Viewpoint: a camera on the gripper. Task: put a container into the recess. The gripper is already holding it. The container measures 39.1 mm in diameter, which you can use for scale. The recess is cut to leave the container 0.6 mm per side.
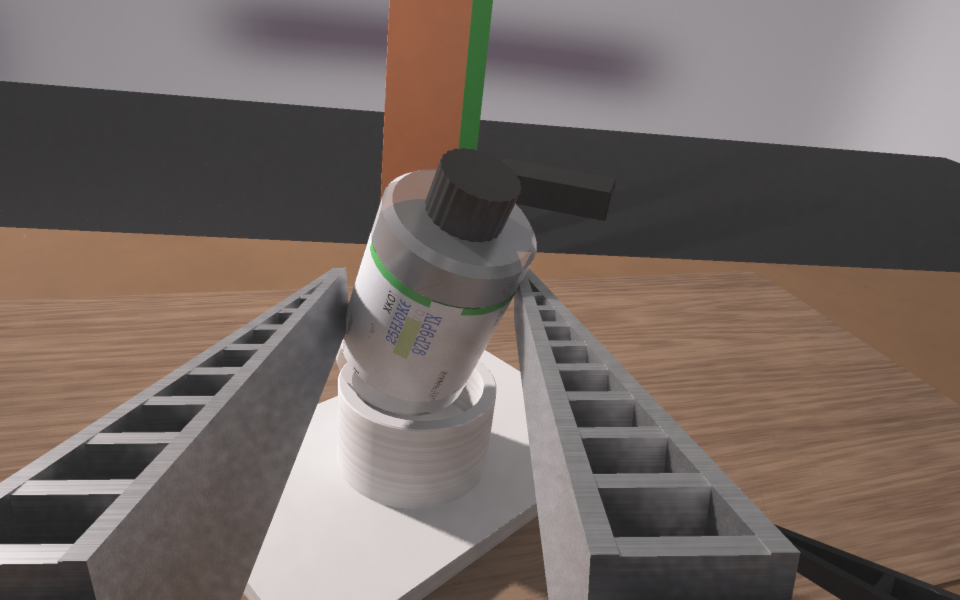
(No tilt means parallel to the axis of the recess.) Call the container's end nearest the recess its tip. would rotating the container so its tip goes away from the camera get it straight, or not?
no

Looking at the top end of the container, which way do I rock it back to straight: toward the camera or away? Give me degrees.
Away from the camera, 17°

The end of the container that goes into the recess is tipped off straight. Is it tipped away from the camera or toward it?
away

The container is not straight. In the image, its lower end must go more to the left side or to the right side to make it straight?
right

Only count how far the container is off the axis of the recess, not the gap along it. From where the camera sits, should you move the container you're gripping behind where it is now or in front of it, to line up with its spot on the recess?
Behind

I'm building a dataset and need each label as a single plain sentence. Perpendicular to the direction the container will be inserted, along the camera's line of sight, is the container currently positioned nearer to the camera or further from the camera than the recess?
It is positioned nearer to the camera.

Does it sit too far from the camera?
No.

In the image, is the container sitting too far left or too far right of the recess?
Left
